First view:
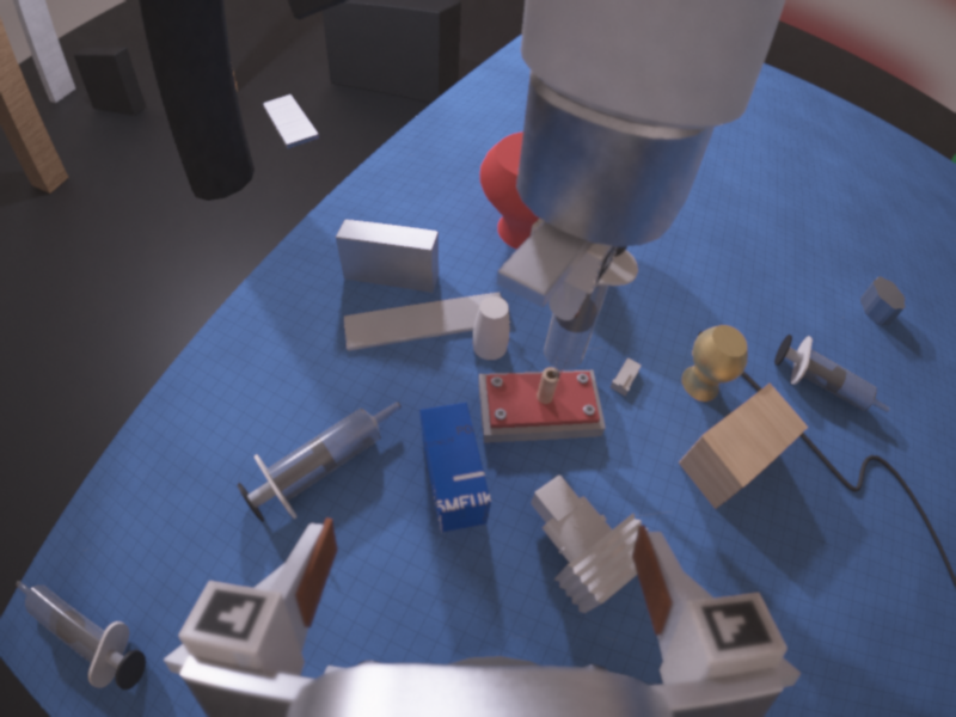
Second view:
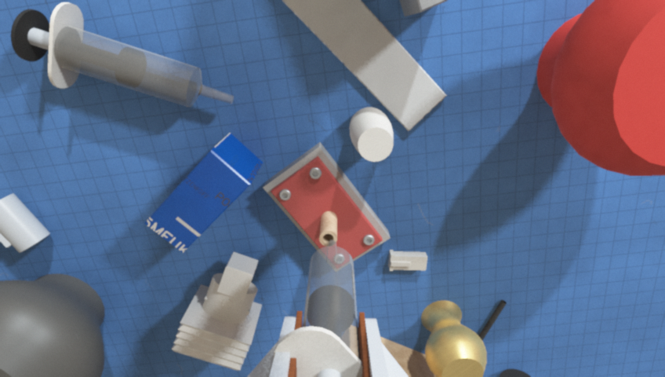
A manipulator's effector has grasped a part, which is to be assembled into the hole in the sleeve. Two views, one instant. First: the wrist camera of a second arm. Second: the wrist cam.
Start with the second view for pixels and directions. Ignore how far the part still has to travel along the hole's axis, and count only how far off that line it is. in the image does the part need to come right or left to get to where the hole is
left

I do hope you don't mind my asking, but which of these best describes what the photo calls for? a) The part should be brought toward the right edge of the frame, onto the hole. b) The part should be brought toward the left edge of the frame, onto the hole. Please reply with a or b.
b

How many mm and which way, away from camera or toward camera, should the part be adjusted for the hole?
2 mm toward the camera.

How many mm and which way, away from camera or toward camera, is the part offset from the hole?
2 mm away from the camera.
